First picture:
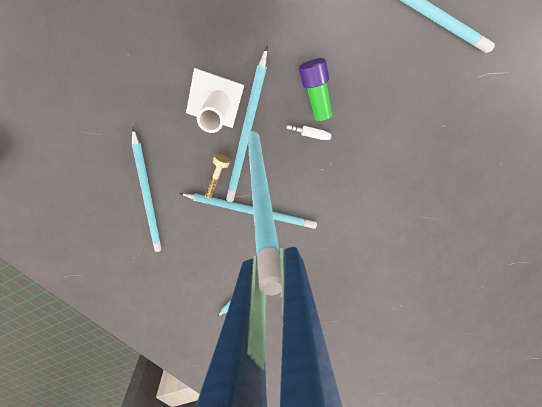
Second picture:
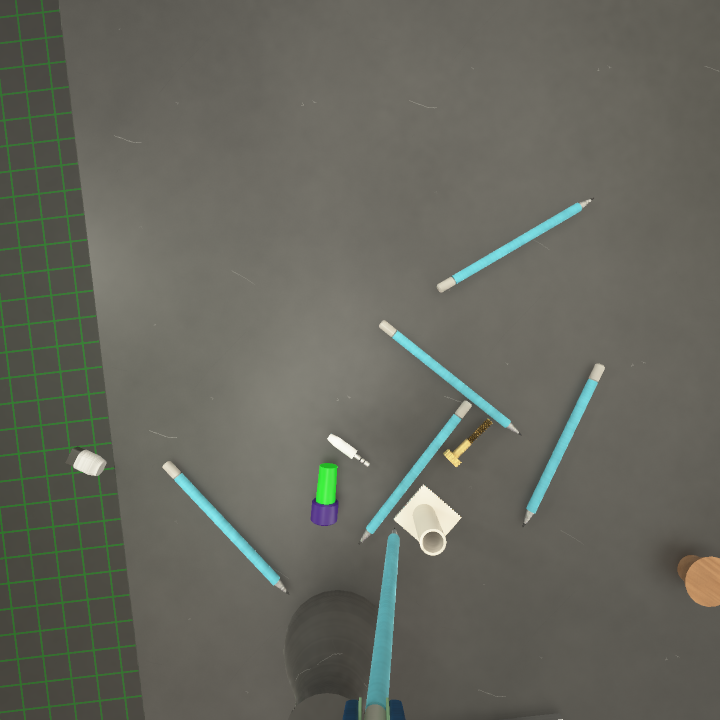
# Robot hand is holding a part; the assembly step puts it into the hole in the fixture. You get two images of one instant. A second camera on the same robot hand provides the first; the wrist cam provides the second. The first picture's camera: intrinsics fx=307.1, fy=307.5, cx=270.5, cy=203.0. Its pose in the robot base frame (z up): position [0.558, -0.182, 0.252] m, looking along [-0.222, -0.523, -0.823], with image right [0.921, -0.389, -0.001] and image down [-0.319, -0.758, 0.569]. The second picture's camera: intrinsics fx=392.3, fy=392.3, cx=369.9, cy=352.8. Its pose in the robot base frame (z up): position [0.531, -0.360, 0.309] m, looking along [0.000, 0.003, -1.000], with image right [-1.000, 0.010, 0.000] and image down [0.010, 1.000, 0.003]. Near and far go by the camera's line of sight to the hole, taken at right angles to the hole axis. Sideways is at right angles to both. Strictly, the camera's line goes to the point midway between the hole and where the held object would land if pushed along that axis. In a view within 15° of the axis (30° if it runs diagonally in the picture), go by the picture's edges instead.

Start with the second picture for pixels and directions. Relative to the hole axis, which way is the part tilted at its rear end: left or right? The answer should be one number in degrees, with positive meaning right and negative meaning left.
-6
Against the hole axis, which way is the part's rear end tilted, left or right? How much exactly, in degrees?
left, 6°
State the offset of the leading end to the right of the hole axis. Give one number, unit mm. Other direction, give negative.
-22.2
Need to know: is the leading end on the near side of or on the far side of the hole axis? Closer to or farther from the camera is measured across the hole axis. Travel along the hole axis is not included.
near side
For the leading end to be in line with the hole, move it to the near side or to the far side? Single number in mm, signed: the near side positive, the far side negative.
-19.9
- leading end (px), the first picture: (252, 130)
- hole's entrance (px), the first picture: (210, 120)
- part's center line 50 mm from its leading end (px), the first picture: (256, 159)
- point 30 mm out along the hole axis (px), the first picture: (201, 137)
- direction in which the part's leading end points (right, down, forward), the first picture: [-0.09, -0.51, 0.85]
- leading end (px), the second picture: (394, 528)
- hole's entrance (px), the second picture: (433, 542)
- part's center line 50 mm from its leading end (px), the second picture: (390, 573)
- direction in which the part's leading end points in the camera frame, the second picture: [0.11, -0.03, 0.99]
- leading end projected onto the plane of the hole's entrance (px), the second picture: (393, 521)
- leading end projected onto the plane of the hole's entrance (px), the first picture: (253, 124)
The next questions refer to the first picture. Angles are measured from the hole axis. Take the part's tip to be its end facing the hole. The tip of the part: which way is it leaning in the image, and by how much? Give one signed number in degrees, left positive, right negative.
4°
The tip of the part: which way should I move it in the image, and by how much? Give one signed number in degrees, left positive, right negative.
-4°
